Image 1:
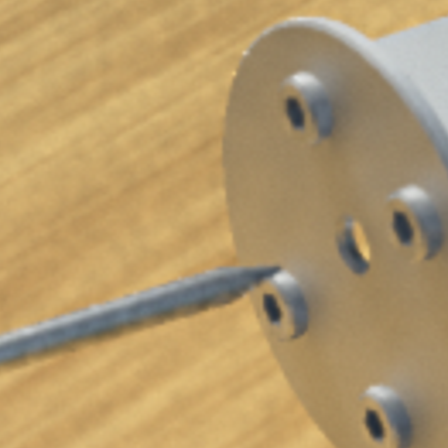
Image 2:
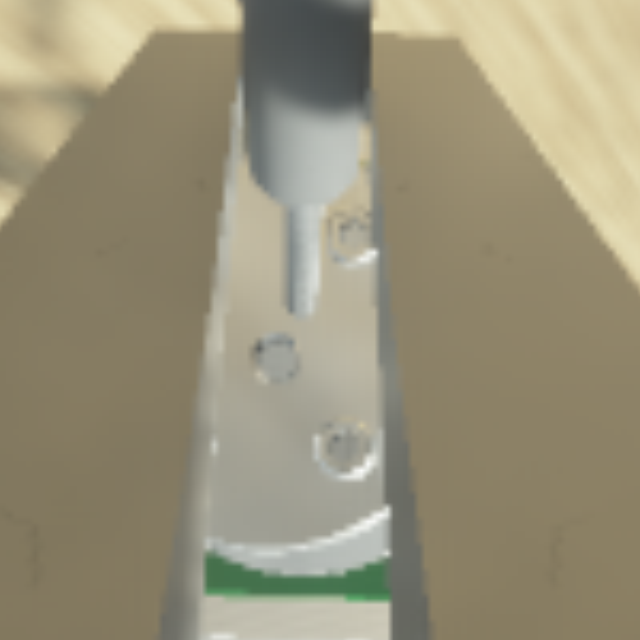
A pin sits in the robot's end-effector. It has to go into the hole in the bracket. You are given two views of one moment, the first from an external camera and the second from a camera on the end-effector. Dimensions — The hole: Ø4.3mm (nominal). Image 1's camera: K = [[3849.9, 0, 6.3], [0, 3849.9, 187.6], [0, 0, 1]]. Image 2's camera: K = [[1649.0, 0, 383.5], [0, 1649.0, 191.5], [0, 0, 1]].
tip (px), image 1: (280, 268)
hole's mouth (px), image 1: (352, 244)
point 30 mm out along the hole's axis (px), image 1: (50, 350)
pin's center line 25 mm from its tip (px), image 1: (12, 350)
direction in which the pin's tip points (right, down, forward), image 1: [0.93, -0.27, 0.24]
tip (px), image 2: (301, 317)
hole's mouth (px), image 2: (276, 358)
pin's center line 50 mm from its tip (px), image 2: (304, 102)
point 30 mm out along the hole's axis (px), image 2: (225, 286)
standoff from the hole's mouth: 0.0050 m
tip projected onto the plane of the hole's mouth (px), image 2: (307, 328)
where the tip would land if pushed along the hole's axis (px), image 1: (328, 251)
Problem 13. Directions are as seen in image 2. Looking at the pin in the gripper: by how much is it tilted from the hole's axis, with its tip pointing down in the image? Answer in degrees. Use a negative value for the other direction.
5.0
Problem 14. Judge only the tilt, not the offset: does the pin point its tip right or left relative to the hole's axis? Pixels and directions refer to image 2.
left
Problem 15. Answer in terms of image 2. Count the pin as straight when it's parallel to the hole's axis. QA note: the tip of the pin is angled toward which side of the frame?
Left
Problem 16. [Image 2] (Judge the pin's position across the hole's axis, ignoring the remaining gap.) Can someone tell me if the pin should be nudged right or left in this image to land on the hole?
It should be nudged left.
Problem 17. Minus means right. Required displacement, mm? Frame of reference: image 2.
3.3 mm
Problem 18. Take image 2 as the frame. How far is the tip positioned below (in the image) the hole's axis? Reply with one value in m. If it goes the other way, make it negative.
-0.0032
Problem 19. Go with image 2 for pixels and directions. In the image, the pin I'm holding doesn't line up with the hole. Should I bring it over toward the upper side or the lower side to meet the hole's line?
lower
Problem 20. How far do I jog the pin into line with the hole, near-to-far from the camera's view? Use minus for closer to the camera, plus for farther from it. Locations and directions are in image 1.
-4.6 mm
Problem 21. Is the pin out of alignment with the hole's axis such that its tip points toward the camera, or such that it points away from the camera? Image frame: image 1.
toward
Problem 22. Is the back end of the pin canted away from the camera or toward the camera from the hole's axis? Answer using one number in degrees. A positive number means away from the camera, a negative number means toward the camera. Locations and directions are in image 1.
9.2
